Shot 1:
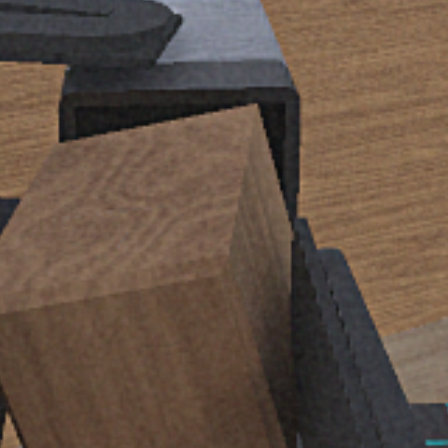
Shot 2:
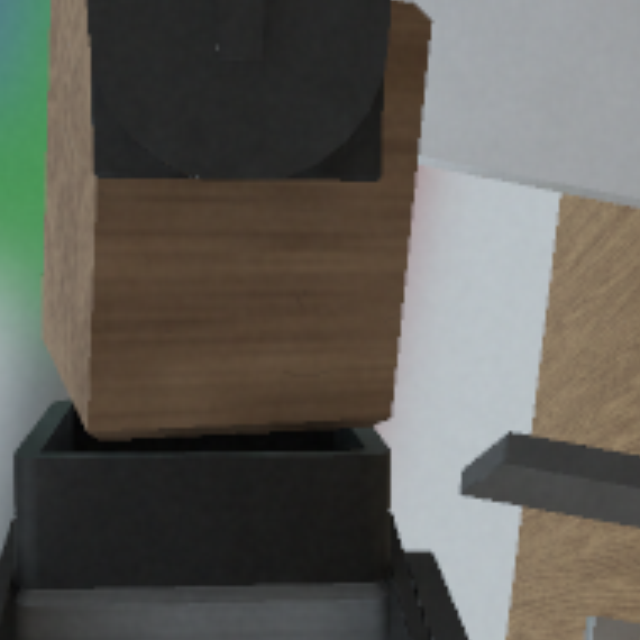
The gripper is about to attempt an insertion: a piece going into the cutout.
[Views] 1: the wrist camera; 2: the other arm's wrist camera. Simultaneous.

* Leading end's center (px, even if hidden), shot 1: [183, 211]
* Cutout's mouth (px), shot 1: [182, 199]
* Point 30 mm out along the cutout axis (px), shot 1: [194, 333]
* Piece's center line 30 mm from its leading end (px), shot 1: [139, 368]
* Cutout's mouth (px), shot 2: [205, 424]
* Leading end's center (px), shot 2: [205, 387]
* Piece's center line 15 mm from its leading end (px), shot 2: [215, 220]
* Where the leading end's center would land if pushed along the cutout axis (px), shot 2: [205, 423]
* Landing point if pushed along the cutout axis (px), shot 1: [182, 199]
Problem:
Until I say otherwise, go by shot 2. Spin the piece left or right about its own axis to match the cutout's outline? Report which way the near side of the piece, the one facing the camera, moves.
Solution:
Left
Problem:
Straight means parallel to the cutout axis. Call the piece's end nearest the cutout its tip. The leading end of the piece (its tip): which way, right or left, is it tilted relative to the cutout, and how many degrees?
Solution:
Left, 3°
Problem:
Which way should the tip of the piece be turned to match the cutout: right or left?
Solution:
Right
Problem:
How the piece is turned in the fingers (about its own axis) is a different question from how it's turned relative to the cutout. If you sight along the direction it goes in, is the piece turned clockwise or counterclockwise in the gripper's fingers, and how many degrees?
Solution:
Counterclockwise, 15 degrees
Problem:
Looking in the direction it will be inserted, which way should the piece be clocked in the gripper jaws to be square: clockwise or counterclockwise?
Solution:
Clockwise
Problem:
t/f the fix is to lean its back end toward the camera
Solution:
false
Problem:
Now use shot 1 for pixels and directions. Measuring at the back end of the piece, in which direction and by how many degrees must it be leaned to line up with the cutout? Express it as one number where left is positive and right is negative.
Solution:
-11°
